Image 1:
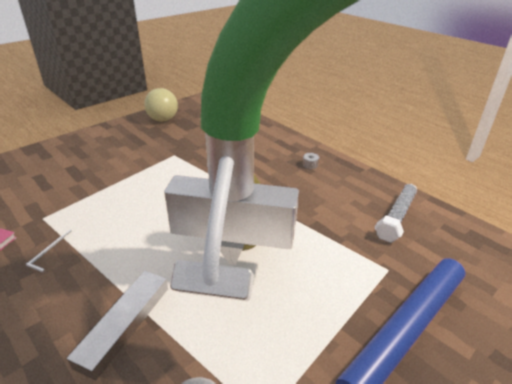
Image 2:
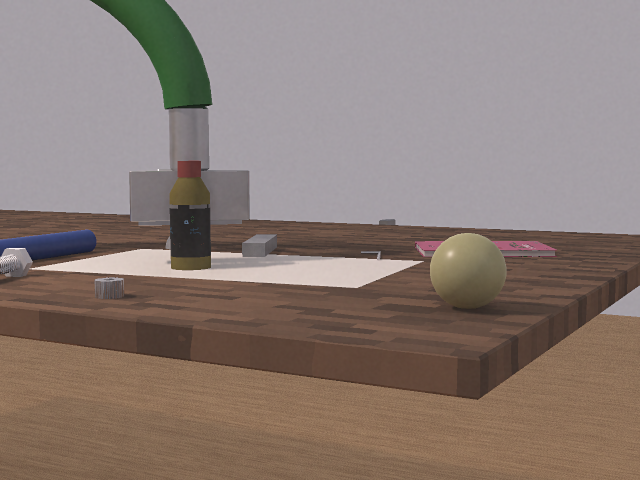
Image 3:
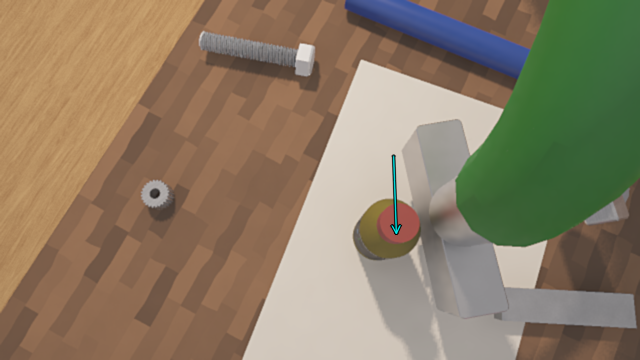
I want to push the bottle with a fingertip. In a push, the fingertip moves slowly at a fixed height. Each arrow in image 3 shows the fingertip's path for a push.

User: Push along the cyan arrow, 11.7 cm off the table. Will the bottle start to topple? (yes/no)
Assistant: yes

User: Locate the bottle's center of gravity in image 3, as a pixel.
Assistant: (384, 231)
